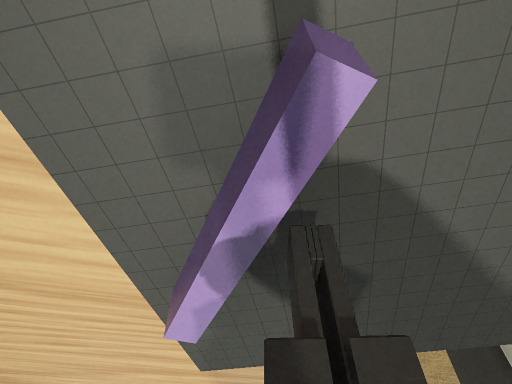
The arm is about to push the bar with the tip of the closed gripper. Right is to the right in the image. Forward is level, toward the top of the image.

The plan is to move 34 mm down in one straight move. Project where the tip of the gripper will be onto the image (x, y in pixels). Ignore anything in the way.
(298, 187)

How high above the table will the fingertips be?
-14 mm

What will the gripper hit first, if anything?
The table
